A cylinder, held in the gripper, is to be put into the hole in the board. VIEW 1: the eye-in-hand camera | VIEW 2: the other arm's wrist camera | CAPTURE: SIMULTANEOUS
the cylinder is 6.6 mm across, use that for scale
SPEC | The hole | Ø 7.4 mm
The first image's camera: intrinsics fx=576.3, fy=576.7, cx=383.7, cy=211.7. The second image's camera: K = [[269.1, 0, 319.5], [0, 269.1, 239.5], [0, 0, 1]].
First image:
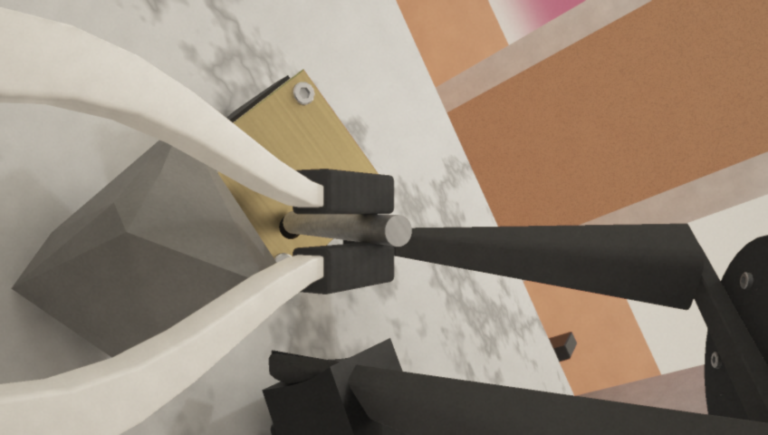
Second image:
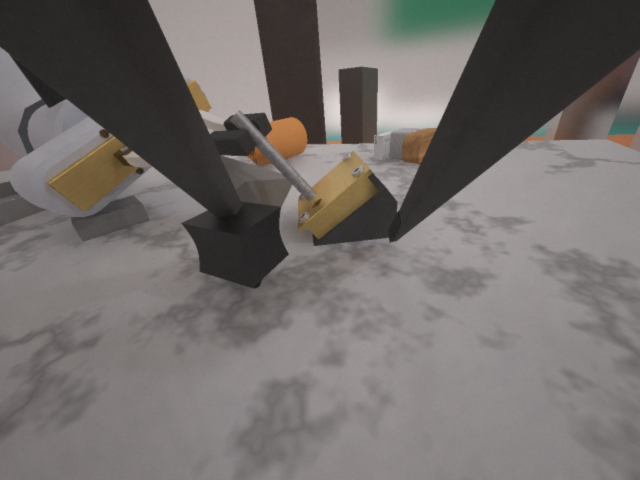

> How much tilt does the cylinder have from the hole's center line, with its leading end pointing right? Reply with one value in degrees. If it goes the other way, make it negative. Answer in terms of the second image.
0
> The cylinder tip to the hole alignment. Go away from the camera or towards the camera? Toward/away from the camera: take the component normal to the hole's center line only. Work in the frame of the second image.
towards
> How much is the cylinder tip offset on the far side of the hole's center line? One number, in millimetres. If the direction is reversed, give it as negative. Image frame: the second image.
1
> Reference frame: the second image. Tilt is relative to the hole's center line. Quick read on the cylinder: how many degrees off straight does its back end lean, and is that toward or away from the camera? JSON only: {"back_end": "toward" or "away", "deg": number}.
{"back_end": "toward", "deg": 2}
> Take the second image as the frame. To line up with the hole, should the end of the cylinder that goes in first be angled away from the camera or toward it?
toward
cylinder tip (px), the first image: x=293, y=222
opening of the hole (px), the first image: x=291, y=226
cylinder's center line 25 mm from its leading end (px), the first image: x=332, y=225
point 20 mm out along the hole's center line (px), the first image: x=318, y=228
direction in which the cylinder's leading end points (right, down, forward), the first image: [-0.53, -0.02, 0.85]
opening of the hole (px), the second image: x=316, y=203
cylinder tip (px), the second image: x=312, y=197
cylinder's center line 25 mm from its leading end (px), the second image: x=280, y=163
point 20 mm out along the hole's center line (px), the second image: x=291, y=177
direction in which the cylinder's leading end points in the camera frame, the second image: [0.65, 0.63, 0.43]
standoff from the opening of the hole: 4 mm
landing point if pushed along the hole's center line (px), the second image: x=317, y=202
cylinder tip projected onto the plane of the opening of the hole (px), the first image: x=288, y=222
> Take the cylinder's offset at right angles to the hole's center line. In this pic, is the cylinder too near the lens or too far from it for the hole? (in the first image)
Too near
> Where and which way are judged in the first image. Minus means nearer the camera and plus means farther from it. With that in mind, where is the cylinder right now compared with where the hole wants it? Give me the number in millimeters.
-1 mm
